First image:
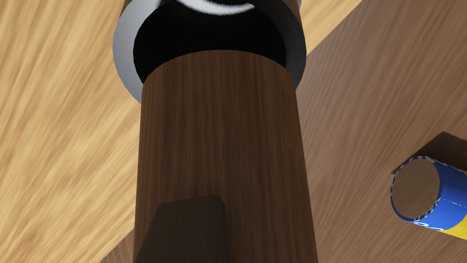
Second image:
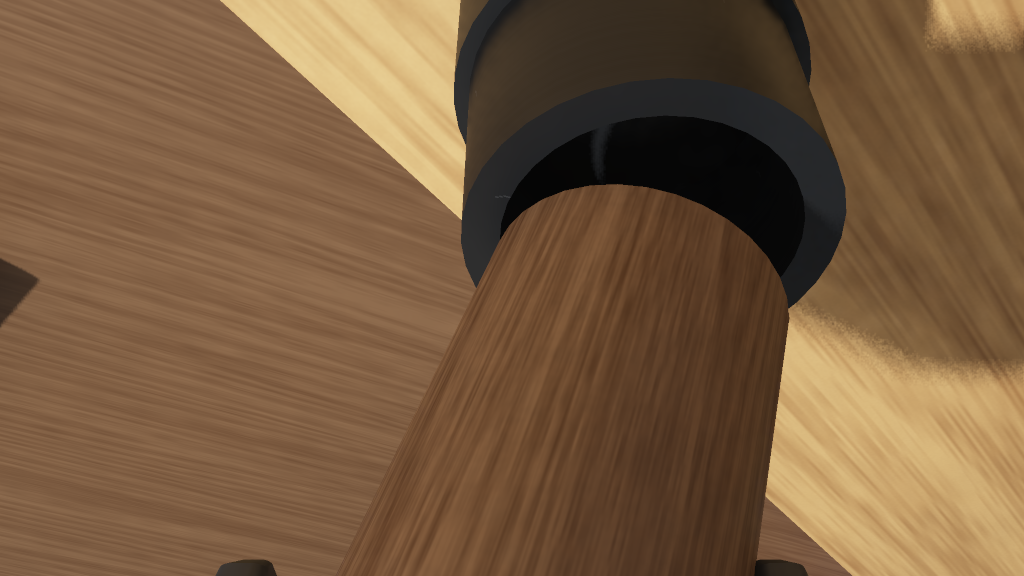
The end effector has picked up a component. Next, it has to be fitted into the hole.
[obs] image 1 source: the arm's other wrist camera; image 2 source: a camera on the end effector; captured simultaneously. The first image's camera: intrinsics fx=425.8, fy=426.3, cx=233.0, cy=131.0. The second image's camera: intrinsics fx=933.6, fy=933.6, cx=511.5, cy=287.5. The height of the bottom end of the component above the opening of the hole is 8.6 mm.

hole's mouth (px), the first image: [210, 63]
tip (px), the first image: [219, 96]
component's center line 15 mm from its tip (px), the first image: [221, 164]
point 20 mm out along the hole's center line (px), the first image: [206, 130]
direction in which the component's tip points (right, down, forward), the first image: [-0.05, -0.89, 0.44]
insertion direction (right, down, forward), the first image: [0.00, -0.72, 0.69]
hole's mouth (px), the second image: [650, 239]
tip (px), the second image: [633, 306]
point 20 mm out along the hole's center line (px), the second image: [671, 384]
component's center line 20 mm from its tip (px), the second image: [587, 457]
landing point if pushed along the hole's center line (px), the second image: [627, 249]
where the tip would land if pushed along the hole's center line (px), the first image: [220, 70]
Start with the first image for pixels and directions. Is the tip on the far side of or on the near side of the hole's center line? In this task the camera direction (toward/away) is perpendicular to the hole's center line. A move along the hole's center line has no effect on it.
far side
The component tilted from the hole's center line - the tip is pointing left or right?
left
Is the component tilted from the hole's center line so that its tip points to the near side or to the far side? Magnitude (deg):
17 deg to the near side
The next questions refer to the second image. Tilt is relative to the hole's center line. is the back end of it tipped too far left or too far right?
left
